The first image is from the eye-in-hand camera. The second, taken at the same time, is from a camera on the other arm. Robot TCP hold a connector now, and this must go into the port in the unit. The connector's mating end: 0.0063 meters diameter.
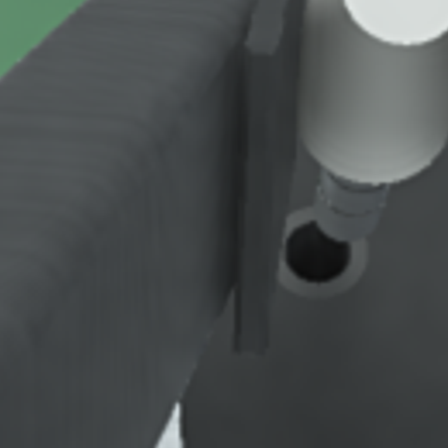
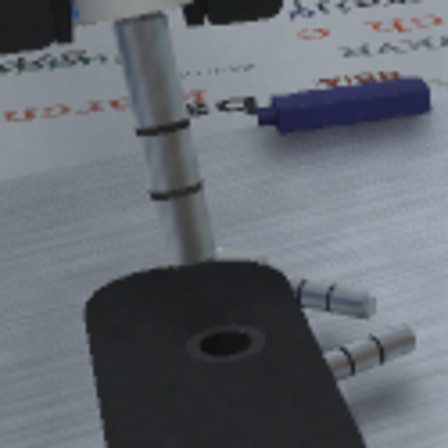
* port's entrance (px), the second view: (225, 343)
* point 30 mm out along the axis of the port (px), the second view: (195, 110)
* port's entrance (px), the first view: (317, 251)
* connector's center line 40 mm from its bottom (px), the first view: (384, 61)
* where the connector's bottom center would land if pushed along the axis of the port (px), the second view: (204, 344)
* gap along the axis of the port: 10.8 mm
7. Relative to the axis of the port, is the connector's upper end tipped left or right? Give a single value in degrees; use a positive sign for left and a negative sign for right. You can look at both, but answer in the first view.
-3
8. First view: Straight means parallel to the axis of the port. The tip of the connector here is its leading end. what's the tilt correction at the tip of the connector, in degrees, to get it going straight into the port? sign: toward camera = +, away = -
+11°
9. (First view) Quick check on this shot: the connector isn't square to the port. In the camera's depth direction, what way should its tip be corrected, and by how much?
Toward the camera, 11°
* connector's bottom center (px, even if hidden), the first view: (346, 211)
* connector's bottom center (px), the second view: (193, 265)
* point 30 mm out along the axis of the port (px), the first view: (325, 98)
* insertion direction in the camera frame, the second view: [0.07, 0.84, 0.54]
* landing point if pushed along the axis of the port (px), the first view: (342, 262)
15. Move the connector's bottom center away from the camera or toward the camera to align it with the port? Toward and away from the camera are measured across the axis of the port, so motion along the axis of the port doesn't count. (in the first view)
away
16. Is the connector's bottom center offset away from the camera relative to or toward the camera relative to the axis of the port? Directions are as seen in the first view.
toward
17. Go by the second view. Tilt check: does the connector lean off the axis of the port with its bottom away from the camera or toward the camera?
toward
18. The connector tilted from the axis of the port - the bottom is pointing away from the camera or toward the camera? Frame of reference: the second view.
toward
